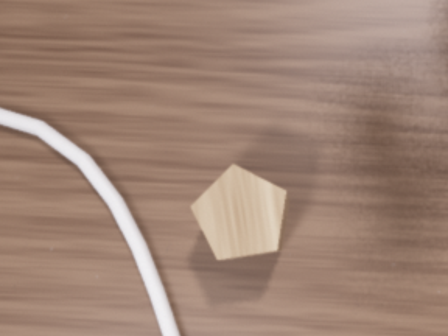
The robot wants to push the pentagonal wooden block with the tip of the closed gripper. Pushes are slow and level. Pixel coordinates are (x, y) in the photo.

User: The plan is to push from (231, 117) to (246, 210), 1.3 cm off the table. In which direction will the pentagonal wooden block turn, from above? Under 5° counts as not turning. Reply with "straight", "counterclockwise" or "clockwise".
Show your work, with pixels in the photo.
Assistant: In the photo, it goes mostly down.
The center of mass is at (246, 217).
The push's line passes through the center of mass.
Pushing down, through the center of mass, slides it with almost no turn.
Answer: straight
